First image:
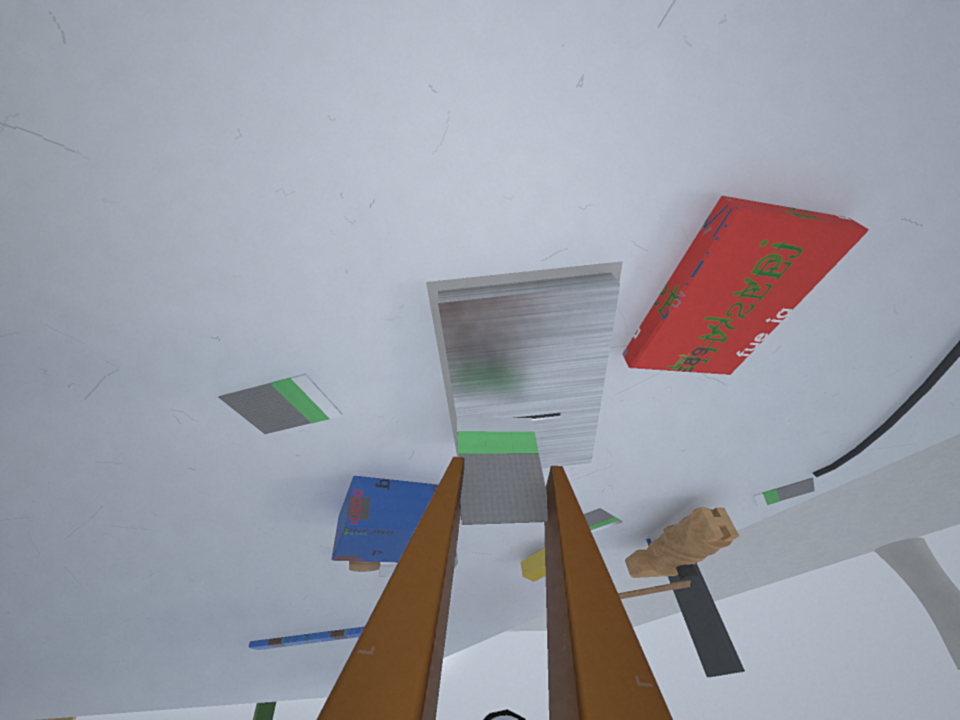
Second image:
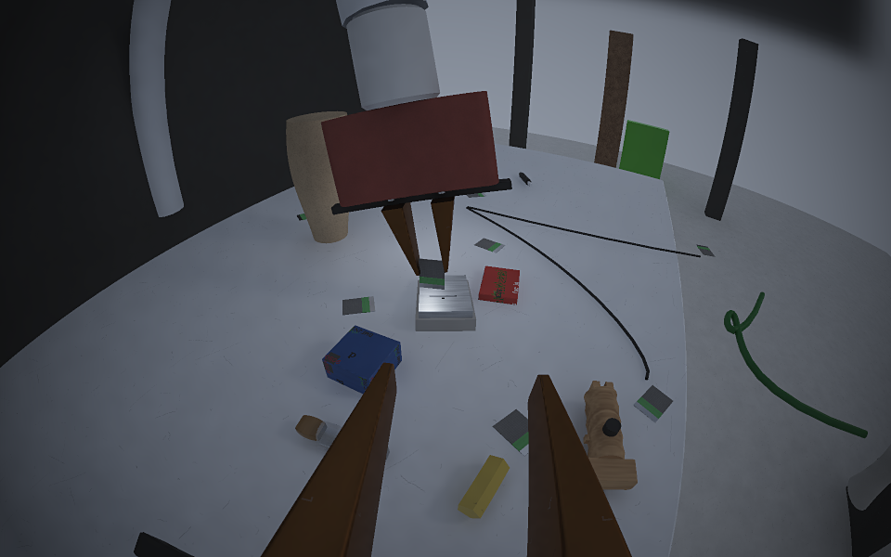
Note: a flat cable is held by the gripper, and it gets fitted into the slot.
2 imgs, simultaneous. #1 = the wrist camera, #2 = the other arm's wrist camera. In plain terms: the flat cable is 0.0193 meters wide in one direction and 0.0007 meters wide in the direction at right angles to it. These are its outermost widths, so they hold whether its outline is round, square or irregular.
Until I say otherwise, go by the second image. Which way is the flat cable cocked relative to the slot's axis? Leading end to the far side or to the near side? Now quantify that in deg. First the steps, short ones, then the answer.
If it were straight, the flat cable would be seen about 63° from end-on
It's seen about 53° from end-on
Its tail end leans 63 - 53 = 10° to the near side, so its leading end points to the far side
So: Far side, 10°
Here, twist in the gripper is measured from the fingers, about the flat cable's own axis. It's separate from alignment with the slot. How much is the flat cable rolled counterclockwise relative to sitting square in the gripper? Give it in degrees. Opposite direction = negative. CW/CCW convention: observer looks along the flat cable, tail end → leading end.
-7
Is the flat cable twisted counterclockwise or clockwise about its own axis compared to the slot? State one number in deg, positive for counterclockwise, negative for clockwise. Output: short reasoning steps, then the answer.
Across its leading end, its midline runs from (419, 286) to (444, 289)
Matched to the slot, that would run from (419, 288) to (444, 287)
So it's rolled about 11° clockwise
So: -11
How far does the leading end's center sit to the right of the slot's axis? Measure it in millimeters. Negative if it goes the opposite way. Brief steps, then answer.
Leading end at (432, 288), slot at (442, 296)
Gap along the axis ≈ 3.9 mm
Pushed straight in, it lands at (432, 292)
Its miss has a component of 10.9 px left
Scale that way ≈ 1.31 px/mm
Offset = 10.9 / 1.31 = 8.3 mm
So: -8.3
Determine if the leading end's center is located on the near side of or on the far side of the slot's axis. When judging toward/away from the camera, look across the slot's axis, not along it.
Far side
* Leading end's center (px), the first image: (494, 418)
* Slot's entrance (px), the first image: (524, 419)
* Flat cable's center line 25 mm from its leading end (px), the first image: (507, 518)
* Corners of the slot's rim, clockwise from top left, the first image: (487, 421), (561, 413), (560, 416), (487, 424)
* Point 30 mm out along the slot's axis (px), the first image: (549, 523)
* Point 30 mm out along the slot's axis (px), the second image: (443, 259)
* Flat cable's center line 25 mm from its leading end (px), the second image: (431, 260)
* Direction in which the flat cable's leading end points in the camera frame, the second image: [0.00, 0.82, 0.58]
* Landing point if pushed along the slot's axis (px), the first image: (492, 407)
